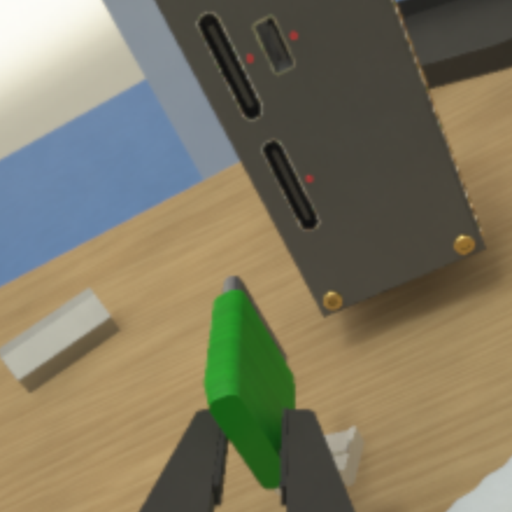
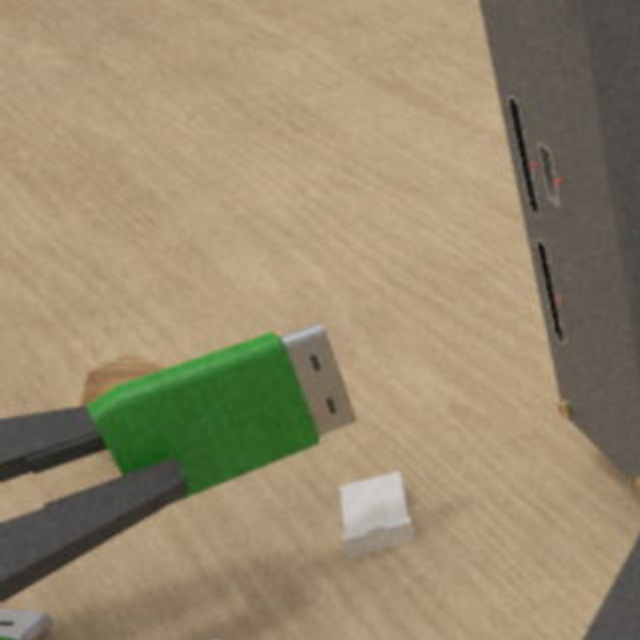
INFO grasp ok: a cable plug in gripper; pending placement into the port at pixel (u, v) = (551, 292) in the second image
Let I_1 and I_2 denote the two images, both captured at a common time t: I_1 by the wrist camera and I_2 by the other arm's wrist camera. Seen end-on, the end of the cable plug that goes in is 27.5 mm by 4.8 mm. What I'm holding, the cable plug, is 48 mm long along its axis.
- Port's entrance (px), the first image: (291, 186)
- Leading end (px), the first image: (256, 321)
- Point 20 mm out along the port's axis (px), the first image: (290, 216)
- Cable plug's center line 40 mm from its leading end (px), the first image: (252, 420)
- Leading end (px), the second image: (339, 373)
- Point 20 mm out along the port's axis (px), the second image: (472, 319)
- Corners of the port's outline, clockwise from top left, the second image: (535, 237), (546, 245), (565, 345), (555, 336)
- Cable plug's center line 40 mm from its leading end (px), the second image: (153, 443)
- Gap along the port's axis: 49.2 mm
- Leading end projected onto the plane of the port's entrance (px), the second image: (533, 304)
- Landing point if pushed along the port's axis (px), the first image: (263, 235)
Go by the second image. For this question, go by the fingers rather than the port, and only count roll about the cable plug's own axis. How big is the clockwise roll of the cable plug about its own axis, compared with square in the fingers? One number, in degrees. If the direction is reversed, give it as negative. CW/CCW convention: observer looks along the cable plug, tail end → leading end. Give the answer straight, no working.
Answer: -26
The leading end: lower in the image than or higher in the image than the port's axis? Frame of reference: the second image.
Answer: Lower
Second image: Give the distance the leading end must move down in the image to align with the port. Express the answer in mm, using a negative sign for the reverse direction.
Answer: -1.4
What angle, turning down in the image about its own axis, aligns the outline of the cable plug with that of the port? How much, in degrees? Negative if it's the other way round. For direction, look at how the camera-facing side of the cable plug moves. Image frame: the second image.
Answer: 0
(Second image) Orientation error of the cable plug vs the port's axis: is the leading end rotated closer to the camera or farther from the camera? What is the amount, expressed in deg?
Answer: 0°
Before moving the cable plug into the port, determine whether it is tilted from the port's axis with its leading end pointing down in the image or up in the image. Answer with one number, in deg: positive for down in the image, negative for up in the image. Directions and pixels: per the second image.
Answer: -1
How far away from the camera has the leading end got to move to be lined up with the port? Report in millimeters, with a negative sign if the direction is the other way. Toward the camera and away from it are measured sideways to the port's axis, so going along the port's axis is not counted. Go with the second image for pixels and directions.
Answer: -16.8
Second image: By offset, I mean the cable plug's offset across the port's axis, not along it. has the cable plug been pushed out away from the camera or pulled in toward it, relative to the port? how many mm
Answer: pushed out away from the camera, 16.8 mm
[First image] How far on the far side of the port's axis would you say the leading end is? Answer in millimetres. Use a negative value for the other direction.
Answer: 15.2
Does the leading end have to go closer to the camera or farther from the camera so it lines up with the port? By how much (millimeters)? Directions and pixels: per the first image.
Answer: Closer, 15.2 mm
